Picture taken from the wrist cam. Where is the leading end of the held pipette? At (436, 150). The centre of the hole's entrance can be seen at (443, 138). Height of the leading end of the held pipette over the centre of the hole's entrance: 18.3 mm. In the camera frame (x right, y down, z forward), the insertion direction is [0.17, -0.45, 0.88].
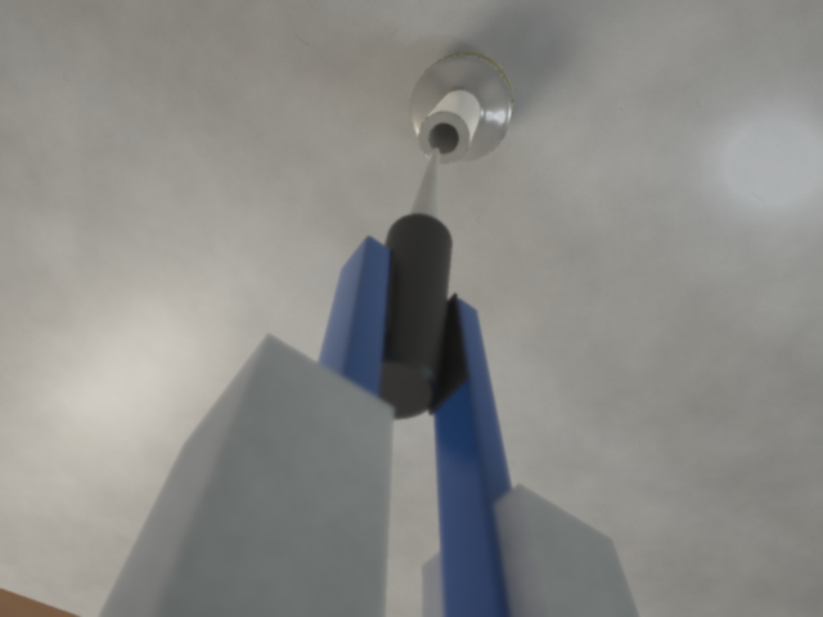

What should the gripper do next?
Tilt the held pipette's back end 3° left and 10° up in the image, pivoting on its tip. Then guide it straight in.
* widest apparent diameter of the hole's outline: 31 px
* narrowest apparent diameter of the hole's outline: 30 px
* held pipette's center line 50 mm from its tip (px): (420, 238)
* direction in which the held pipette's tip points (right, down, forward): [0.10, -0.60, 0.80]
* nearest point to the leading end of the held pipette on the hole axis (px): (436, 151)
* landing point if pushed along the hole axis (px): (443, 138)
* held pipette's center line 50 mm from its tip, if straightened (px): (406, 201)
